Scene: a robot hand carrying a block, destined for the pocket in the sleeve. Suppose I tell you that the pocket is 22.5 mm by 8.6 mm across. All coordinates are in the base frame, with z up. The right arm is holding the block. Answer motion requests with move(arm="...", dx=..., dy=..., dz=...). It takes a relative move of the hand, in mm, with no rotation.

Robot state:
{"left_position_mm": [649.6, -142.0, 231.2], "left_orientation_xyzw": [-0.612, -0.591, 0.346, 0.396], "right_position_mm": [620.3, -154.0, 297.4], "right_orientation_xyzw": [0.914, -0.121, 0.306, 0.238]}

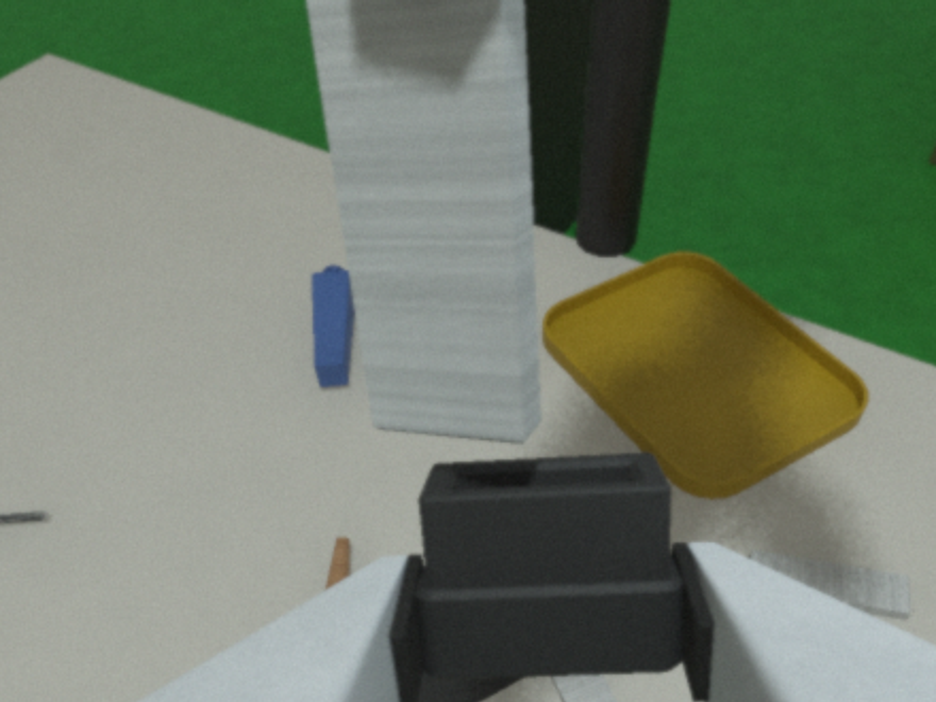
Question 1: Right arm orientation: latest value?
[0.914, -0.121, 0.306, 0.238]
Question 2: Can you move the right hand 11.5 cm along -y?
move(arm="right", dx=0.0, dy=-115.0, dz=0.0)
